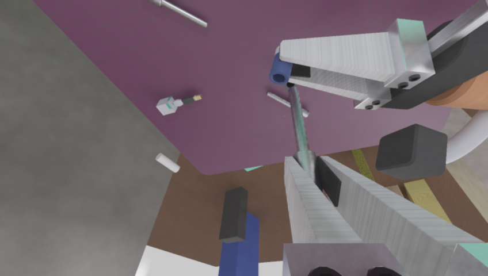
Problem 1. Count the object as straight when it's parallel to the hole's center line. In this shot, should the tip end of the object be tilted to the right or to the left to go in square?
It should be tilted to the right.

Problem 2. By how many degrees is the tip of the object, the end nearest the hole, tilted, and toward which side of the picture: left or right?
16° to the left

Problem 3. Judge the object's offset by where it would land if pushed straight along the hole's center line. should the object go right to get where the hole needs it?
no

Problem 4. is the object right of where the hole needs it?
yes

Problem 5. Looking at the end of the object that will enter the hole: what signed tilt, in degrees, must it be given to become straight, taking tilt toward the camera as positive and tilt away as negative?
11°

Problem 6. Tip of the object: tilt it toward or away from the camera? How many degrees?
Toward, 11°
